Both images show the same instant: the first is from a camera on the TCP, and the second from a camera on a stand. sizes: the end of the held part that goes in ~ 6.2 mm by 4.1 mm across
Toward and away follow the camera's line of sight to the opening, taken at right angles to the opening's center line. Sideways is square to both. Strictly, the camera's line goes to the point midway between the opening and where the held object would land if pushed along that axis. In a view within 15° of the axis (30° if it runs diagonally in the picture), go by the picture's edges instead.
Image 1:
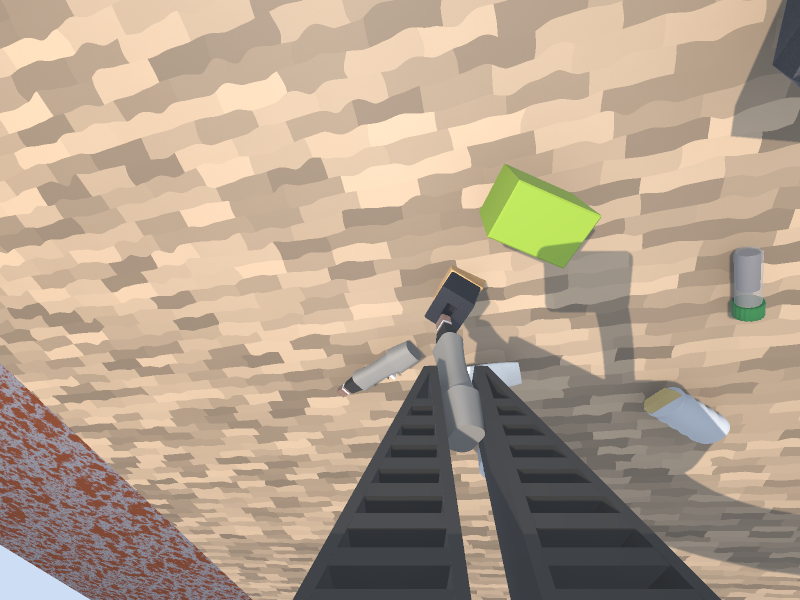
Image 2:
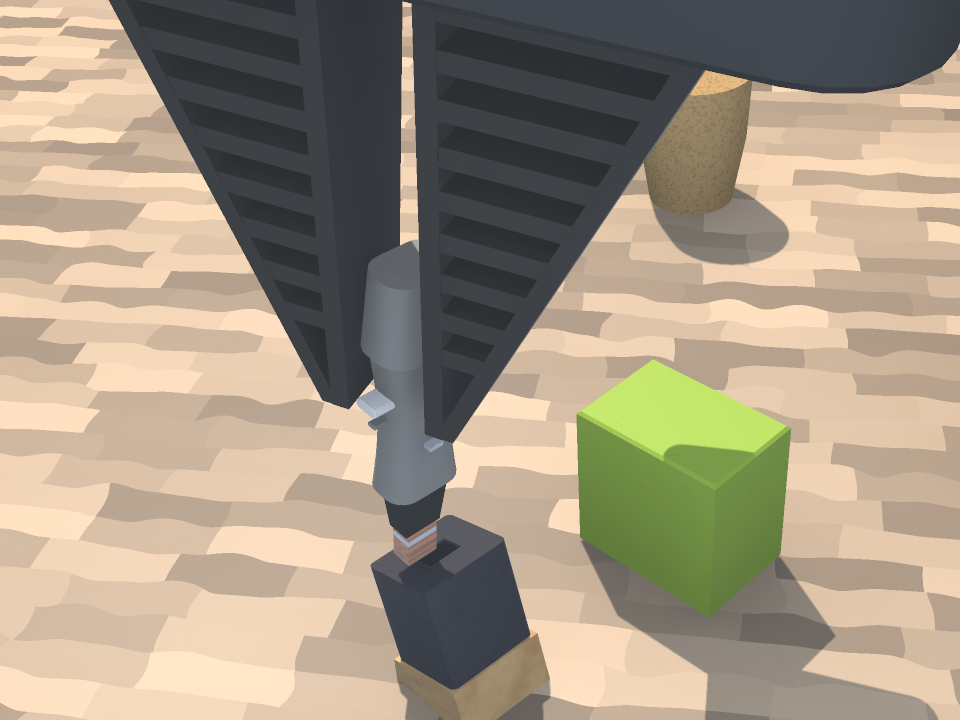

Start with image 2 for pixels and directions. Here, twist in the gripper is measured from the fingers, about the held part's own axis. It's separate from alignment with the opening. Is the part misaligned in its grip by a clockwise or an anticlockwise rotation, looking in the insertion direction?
Clockwise
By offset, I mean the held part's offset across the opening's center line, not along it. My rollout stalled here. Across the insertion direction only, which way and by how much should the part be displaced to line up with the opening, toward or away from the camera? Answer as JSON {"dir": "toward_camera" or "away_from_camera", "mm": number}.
{"dir": "away_from_camera", "mm": 1.8}
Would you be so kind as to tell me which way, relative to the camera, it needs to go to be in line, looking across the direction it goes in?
Away from the camera
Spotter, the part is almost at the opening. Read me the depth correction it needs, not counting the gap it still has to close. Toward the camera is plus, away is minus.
-1.8 mm
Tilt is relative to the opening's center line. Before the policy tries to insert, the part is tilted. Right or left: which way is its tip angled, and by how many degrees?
Left, 11.5 degrees
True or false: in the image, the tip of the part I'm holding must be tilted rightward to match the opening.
True
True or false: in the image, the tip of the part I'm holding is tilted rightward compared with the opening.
False
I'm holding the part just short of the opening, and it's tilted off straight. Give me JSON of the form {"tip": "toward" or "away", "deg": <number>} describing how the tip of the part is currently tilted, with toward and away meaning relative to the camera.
{"tip": "away", "deg": 18.1}
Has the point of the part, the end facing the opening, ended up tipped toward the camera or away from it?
Away from it
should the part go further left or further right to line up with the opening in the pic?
further right
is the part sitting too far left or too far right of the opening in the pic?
too far left
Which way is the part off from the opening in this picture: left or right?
left
